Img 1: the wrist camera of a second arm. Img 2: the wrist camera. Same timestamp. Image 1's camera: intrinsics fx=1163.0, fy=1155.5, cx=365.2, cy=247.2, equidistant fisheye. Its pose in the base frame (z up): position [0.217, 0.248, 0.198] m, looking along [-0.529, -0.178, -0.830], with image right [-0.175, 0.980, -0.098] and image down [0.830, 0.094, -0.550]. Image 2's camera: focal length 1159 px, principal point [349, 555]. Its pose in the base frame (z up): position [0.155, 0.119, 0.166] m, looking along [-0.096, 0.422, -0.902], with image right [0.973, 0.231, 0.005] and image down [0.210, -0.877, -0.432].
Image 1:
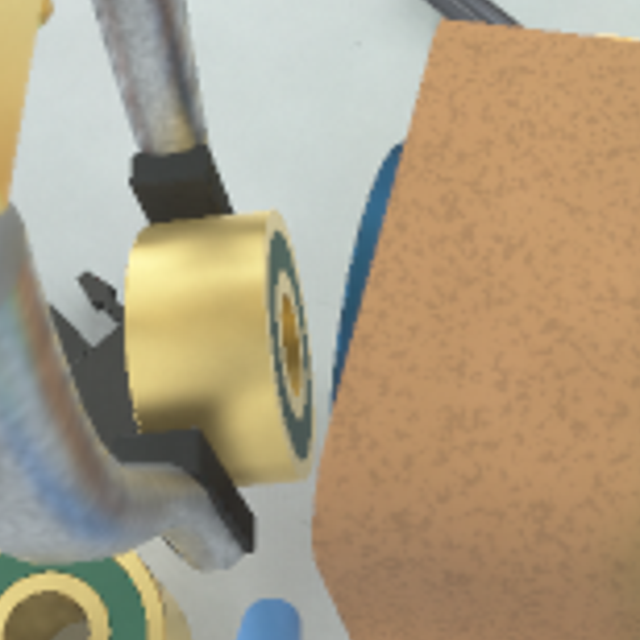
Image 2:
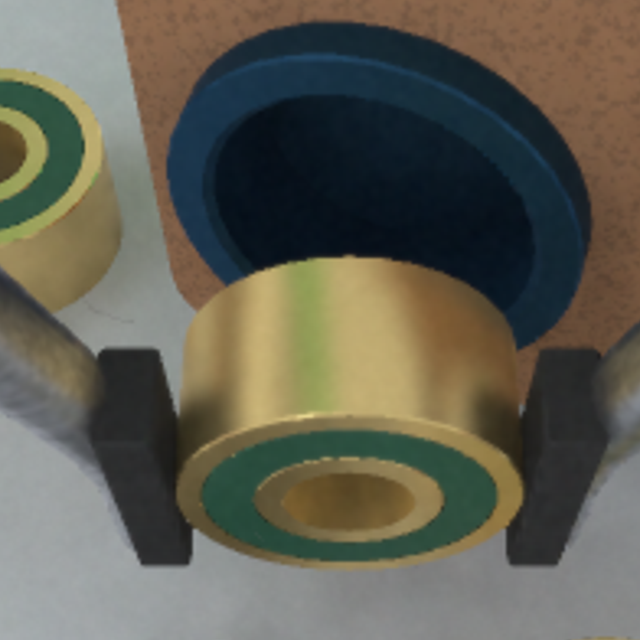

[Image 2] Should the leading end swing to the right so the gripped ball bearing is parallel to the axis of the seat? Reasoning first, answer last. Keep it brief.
Leading end at [349, 362]
20 mm back along its center line: [349, 498]
If it were straight, that would be at [304, 490]
The difference has a component of 45.2 px to the right
At about 8.04 px/mm, that's 45.2 / 8.04 = 5.6 mm
Its back end leans asin(5.6 / 20) = 16° that way, so its leading end points to the left
Answer: yes
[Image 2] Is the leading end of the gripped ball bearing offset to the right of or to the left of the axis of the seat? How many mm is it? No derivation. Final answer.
3.1 mm right
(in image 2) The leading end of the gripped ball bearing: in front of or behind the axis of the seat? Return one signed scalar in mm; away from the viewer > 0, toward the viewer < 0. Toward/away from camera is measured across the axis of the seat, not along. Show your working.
Image 2: leading end at [349, 362], seat at [368, 237]
Image 1: leading end at [291, 344], seat at [379, 326]
Let g be the gap along the axis, d the offset away from image 2's camera, and s the offset to the right in image 2
s ≈ 3.1 mm
In image 2 it looks 15.7 mm out along the axis: 0.77 g + 0.63 d - 0.01 s = 15.7
In image 1 it looks 13.1 mm out along the axis: 0.98 g - 0.18 d + 0.05 s = 13.1
Solving: g = 14.5 mm, d = 7.2 mm
Answer: 7.2
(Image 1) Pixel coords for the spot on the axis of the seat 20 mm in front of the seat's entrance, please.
[252, 306]
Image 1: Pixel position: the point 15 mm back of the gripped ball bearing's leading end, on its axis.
[199, 354]
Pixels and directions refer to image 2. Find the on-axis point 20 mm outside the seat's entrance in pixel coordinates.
[324, 358]
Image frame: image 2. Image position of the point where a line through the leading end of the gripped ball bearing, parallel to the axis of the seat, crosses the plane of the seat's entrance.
[379, 277]
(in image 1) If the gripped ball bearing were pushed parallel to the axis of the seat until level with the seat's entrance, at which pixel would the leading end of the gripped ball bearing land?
[381, 359]
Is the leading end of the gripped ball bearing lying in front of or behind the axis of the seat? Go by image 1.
behind
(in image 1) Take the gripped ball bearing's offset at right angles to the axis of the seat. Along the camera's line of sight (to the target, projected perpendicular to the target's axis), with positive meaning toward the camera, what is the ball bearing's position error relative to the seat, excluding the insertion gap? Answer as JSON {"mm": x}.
{"mm": -6.0}
